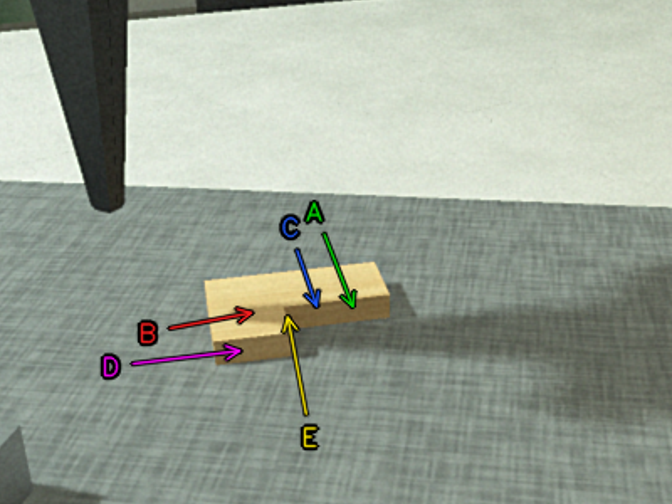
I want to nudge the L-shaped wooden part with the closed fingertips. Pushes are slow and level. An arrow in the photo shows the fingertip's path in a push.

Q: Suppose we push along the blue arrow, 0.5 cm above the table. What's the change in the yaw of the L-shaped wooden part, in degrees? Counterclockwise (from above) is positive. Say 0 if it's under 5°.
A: -31
